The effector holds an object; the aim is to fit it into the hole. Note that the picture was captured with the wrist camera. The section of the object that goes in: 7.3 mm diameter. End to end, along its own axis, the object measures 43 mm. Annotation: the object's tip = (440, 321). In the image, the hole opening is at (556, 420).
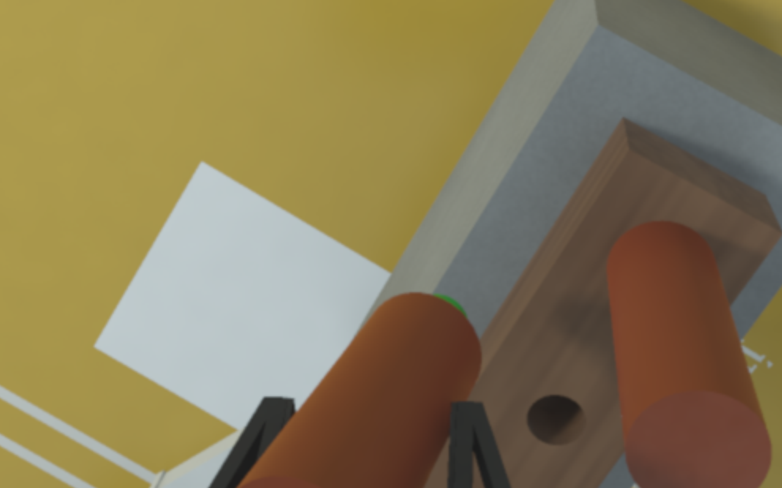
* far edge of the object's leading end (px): (438, 348)
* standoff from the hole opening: 13 mm
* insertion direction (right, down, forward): [0.10, -0.27, 0.96]
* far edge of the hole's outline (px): (553, 445)
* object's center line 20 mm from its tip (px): (386, 406)
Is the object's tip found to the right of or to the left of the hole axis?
left
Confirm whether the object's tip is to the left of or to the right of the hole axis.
left
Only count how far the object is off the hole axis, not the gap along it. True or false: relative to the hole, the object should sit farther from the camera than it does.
True
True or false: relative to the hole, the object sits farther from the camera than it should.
False
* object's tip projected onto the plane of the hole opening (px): (450, 268)
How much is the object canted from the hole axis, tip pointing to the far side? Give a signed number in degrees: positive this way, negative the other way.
+5
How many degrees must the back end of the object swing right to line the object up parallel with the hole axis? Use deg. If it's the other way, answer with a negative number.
+11
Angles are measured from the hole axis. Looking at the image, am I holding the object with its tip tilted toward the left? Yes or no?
No
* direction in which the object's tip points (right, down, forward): [0.27, -0.17, 0.95]
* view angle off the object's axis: 31°
